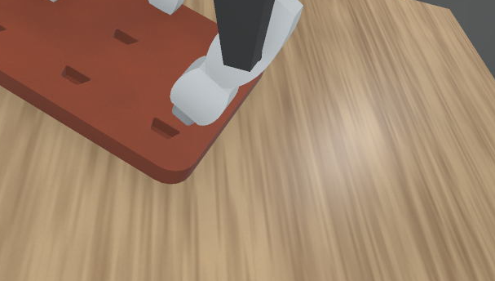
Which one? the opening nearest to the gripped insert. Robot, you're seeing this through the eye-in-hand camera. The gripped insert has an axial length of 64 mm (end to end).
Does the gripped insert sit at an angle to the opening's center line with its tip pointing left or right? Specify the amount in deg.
left, 12°

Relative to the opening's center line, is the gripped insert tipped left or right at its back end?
right

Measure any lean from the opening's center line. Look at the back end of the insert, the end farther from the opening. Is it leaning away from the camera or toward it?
Toward it

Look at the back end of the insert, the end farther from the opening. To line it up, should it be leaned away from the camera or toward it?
Away

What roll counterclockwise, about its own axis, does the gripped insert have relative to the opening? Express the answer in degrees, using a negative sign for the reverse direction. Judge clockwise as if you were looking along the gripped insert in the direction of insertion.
0

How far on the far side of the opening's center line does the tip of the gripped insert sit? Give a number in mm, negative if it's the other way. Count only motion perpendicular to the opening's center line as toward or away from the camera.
-1.4

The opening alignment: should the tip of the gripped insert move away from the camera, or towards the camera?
away
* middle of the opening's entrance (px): [163, 128]
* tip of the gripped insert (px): [183, 114]
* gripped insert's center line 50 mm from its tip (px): [256, 34]
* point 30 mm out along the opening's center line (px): [180, 68]
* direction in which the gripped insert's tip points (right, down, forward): [-0.41, 0.32, 0.85]
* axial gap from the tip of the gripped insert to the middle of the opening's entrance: 12.2 mm
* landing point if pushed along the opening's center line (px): [176, 135]
